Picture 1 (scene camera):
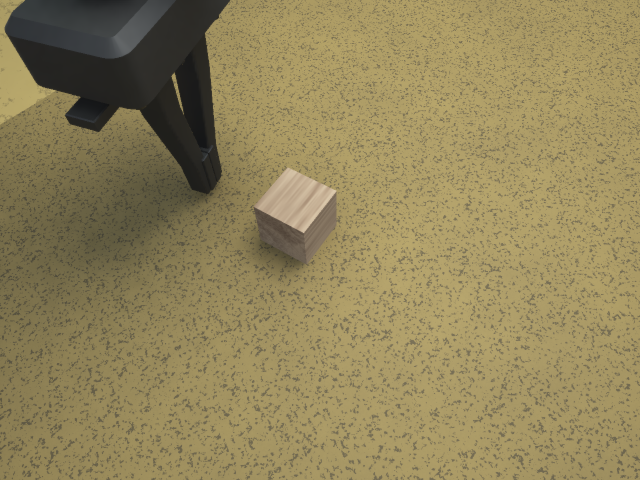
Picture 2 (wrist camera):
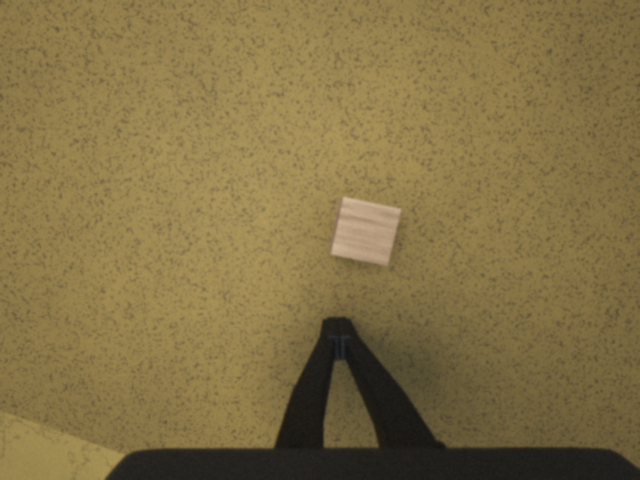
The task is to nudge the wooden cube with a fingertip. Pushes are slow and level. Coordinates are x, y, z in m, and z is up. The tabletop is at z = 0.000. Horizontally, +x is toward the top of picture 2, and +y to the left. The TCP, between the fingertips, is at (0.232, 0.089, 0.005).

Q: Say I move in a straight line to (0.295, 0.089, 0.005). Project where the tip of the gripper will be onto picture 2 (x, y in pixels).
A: (337, 239)

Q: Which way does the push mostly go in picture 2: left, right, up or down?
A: up

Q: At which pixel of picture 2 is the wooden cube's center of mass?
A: (360, 230)

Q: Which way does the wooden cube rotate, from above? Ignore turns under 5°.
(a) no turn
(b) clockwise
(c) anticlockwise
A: b
